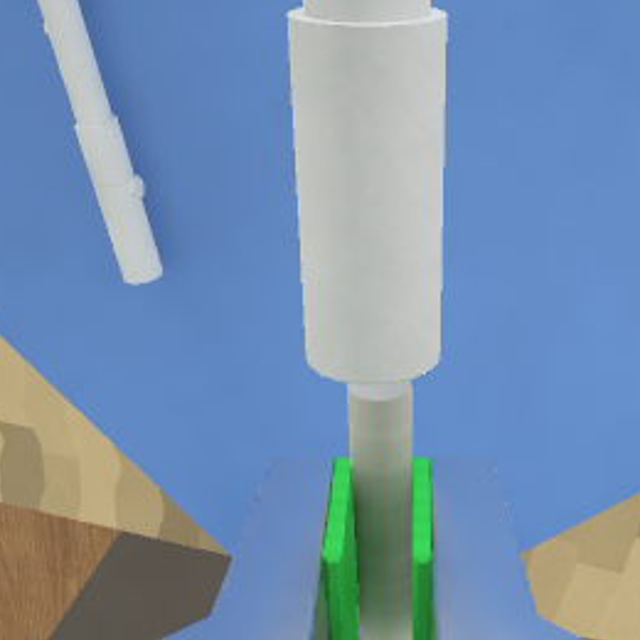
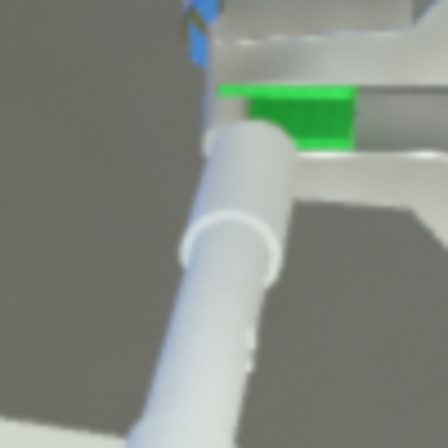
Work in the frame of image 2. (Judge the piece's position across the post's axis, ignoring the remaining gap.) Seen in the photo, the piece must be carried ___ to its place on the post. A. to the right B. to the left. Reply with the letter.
B

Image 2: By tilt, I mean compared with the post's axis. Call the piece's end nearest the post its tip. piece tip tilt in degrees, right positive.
6
